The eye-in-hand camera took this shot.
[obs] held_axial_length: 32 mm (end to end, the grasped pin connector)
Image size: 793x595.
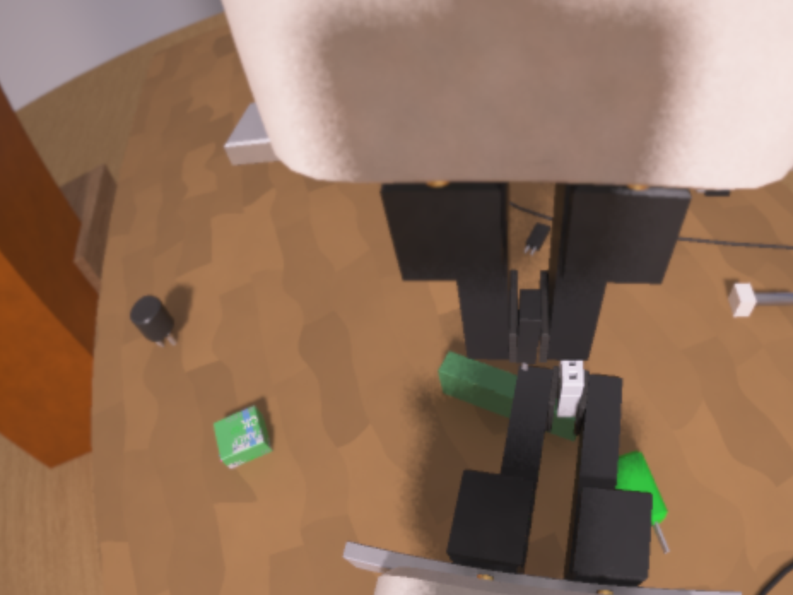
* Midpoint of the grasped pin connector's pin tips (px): (524, 361)
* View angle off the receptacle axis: 29 deg
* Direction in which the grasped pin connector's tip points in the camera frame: [-0.04, 0.56, 0.83]
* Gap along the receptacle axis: 6.0 mm
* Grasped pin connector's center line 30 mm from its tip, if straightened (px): (526, 309)
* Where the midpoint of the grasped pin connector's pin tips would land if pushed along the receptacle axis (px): (524, 369)
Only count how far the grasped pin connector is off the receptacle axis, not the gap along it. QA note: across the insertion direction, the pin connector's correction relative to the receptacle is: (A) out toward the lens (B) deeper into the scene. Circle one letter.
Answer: B
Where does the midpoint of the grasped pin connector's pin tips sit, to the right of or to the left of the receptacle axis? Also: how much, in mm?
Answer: Left, 16.4 mm
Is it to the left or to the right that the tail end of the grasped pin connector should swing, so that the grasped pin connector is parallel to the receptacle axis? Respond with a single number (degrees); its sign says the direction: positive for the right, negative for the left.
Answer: -2
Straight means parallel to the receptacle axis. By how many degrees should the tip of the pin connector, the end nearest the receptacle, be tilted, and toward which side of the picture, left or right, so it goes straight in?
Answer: 2° to the right
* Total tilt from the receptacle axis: 2 deg
